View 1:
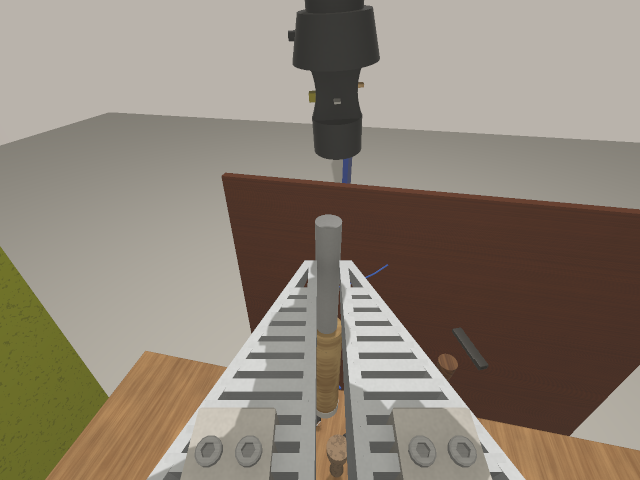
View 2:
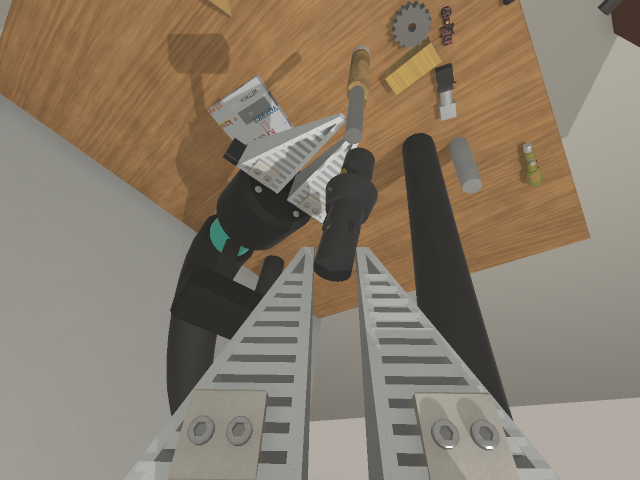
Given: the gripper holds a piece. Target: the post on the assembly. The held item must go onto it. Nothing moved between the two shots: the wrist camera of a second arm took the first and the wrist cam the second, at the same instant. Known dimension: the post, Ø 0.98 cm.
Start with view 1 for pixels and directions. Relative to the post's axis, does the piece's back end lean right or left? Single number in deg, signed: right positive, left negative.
-3
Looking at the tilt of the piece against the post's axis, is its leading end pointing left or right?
right
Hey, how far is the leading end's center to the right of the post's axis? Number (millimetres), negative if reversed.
2.5
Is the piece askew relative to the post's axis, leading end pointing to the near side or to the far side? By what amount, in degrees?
far side, 6°
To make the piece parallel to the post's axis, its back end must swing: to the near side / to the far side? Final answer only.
far side
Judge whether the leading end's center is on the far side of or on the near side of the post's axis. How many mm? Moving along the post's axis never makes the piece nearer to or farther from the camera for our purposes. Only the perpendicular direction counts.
far side, 3.9 mm
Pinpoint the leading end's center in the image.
(337, 149)
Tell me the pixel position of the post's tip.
(328, 221)
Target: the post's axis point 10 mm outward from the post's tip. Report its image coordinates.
(329, 196)
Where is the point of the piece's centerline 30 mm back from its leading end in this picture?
(335, 40)
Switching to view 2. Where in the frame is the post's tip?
(353, 136)
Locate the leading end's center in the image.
(359, 160)
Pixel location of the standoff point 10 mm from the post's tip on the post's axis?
(352, 146)
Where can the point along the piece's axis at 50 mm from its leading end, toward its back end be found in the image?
(340, 235)
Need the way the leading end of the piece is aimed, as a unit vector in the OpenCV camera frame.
[0.23, -0.75, 0.62]
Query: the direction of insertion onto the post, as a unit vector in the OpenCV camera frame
[0.12, -0.74, 0.67]
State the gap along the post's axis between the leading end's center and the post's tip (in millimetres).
25.0 mm
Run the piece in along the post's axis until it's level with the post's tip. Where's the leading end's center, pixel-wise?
(361, 134)
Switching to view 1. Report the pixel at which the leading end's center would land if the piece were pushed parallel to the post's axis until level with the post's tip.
(335, 216)
